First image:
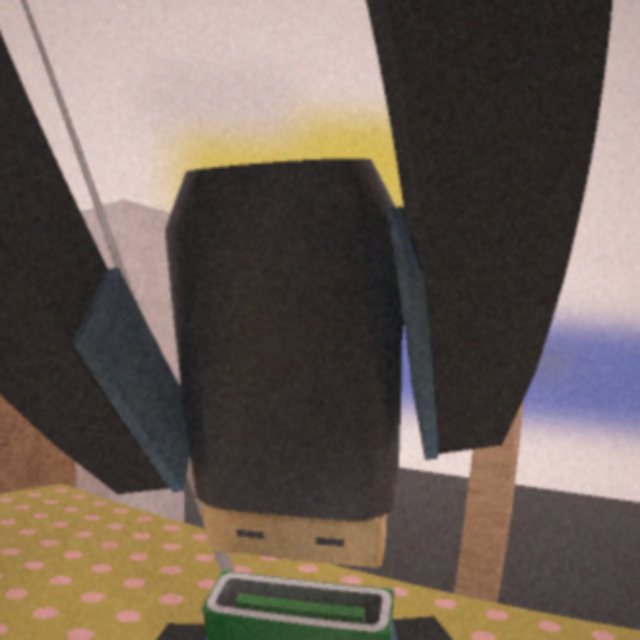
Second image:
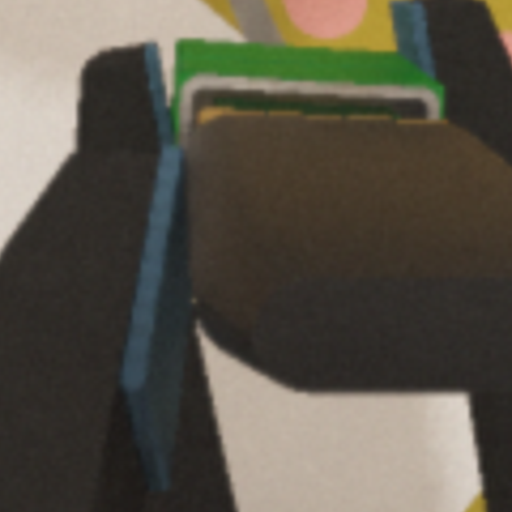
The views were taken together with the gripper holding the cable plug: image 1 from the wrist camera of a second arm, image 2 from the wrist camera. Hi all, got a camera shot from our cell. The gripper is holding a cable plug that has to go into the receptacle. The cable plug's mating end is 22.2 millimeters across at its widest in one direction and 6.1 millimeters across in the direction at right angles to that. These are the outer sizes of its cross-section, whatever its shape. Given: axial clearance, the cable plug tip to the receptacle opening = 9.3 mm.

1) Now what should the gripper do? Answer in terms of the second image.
It's lined up and straight, so guide it straight in.
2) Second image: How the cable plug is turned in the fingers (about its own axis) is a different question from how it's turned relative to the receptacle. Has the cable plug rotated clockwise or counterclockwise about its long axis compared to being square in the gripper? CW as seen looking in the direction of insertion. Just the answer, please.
Clockwise
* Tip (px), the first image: (296, 546)
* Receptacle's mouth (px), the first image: (298, 601)
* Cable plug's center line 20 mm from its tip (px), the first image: (288, 398)
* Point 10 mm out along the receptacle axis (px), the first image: (295, 541)
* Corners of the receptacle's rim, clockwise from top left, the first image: (228, 577), (383, 594), (378, 626), (213, 605)
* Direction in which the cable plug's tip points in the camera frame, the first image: [0.05, 0.92, 0.39]
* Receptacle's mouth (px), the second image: (310, 126)
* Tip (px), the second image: (323, 148)
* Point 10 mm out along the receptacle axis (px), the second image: (324, 149)
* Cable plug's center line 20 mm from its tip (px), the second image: (360, 209)
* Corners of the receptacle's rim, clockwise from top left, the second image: (193, 85), (429, 98), (423, 163), (188, 151)
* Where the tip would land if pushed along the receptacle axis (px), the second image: (310, 126)
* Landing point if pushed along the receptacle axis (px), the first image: (298, 601)
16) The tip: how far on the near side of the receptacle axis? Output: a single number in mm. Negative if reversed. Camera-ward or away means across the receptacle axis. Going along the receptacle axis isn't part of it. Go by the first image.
0.0
